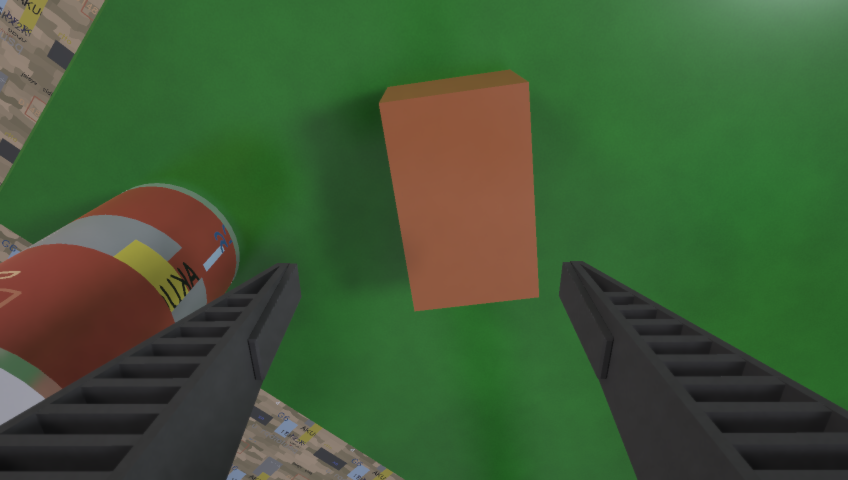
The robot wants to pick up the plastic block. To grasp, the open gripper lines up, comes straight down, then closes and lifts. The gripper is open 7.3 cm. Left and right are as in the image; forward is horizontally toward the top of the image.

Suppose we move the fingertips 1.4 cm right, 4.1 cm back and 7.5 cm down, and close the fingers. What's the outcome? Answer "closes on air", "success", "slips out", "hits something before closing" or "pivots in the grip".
success

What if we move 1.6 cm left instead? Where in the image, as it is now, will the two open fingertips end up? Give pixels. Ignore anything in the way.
(241, 279) and (501, 278)
